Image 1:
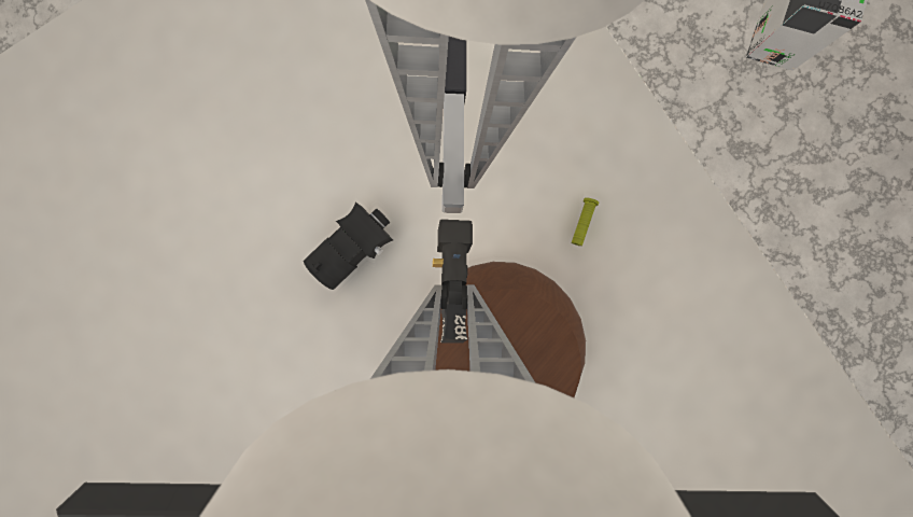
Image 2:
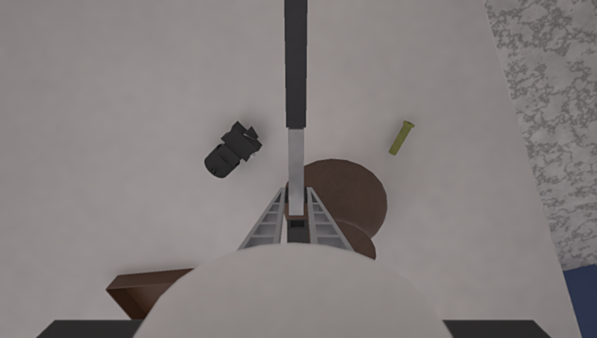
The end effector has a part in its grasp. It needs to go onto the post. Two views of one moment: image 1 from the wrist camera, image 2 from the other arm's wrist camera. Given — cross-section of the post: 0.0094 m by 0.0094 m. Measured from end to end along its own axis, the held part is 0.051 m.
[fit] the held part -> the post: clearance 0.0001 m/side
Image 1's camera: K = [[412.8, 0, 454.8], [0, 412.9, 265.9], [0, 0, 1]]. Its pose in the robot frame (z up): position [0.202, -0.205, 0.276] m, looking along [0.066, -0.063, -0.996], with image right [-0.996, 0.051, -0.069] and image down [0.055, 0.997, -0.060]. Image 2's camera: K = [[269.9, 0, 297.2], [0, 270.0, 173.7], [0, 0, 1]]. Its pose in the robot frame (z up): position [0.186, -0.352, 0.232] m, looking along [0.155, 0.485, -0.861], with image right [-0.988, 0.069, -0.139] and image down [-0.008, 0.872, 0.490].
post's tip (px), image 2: [296, 212]
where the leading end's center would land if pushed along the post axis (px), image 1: [454, 209]
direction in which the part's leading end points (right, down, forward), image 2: [0.00, -0.96, -0.30]
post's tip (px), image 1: [452, 210]
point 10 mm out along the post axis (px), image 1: [452, 231]
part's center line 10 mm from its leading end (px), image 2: [297, 236]
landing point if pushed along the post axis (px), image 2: [297, 213]
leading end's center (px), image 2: [297, 223]
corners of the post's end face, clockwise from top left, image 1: [445, 207], [461, 207], [460, 213], [444, 212]
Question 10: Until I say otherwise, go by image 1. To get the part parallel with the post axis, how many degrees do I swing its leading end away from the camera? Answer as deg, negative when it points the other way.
-3
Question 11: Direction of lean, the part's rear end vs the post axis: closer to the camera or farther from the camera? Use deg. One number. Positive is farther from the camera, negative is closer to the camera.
-3
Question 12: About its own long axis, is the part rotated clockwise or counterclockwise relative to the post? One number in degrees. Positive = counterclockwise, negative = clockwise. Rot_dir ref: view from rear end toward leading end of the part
-2
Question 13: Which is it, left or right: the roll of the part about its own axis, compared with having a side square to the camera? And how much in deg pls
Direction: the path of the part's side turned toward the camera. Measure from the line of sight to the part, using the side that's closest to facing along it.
6° right
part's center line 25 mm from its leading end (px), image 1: [454, 279]
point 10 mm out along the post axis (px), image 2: [296, 226]
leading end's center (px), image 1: [454, 225]
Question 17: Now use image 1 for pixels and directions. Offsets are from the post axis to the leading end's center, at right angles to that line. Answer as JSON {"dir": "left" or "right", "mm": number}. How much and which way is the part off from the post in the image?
{"dir": "right", "mm": 1}
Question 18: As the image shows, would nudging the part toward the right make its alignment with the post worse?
Yes
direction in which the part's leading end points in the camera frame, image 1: [0.01, -0.96, 0.27]
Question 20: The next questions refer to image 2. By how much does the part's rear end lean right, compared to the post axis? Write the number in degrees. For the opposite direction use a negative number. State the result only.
0
